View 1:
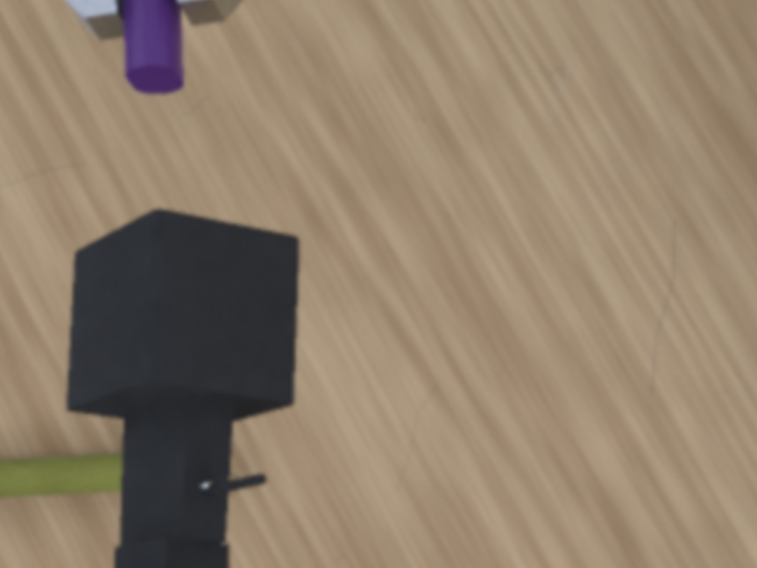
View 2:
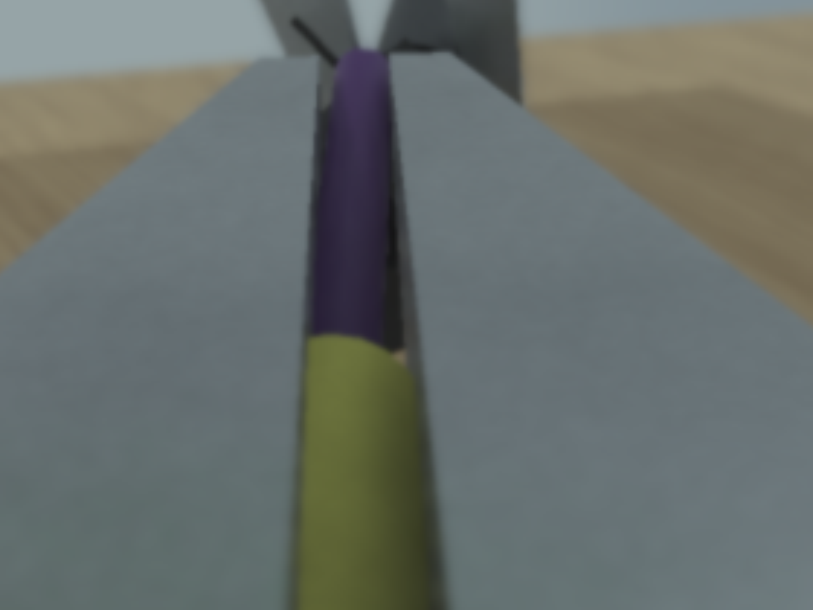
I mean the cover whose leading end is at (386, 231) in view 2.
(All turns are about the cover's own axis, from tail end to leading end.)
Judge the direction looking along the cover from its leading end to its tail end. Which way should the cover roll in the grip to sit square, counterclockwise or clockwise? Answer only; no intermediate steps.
clockwise
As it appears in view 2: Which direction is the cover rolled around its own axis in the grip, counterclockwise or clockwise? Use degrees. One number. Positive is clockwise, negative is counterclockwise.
-27.8
